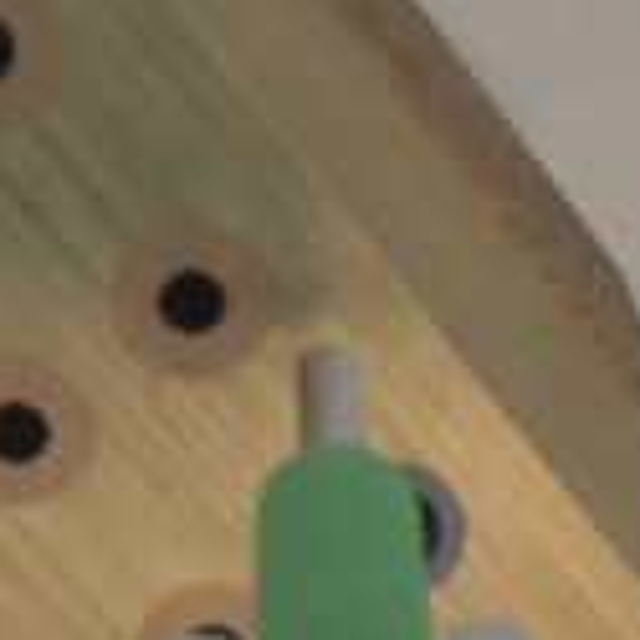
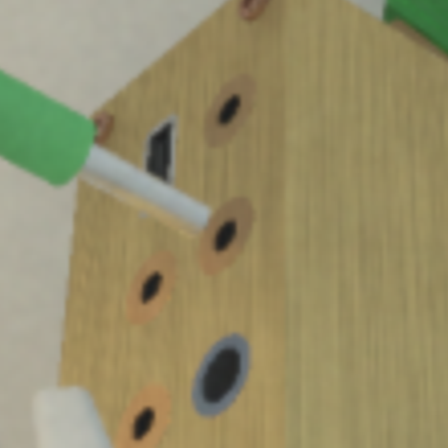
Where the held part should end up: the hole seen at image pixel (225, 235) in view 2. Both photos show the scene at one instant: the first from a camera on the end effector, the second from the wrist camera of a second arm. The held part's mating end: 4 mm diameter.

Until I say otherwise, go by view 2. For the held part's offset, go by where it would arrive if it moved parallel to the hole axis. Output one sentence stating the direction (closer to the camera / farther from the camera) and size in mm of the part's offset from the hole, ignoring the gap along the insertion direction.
The part is 8 mm closer to the camera.

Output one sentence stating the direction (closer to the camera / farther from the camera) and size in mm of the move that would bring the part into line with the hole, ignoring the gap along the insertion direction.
Move it 8 mm farther from the camera.
